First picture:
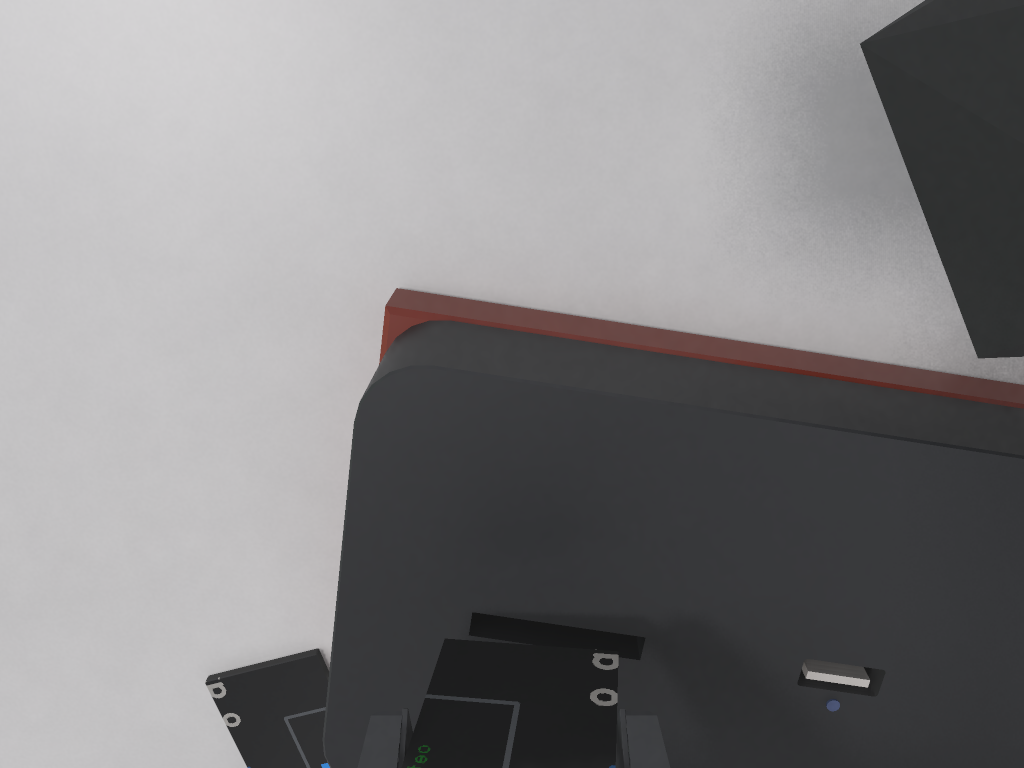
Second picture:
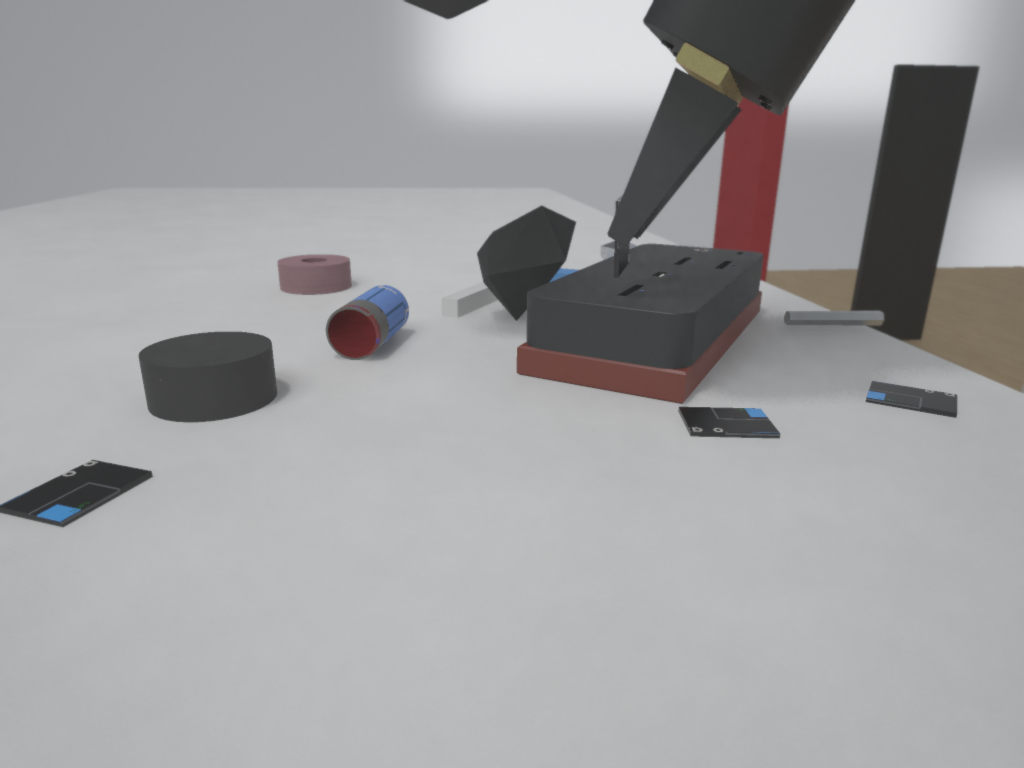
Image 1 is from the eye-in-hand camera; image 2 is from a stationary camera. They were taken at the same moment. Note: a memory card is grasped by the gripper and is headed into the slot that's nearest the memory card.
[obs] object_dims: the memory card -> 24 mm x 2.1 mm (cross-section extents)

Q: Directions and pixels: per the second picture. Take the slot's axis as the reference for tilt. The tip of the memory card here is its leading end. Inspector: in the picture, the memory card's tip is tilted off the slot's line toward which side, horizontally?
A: Right
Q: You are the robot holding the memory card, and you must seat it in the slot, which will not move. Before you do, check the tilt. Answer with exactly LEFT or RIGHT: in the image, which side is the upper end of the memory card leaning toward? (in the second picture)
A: LEFT
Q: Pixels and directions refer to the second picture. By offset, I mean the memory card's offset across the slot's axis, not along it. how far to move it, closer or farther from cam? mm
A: farther, 3.0 mm
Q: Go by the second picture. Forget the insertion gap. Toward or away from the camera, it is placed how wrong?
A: Too much toward the camera
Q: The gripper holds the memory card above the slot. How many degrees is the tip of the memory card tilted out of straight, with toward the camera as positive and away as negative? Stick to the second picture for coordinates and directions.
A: -5°
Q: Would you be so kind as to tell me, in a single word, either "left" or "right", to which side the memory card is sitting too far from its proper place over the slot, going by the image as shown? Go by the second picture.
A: left
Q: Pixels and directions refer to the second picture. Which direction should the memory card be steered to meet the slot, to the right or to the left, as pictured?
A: It should be steered to the right.
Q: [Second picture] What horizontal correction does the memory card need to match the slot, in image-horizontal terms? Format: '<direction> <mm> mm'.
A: right 4.8 mm
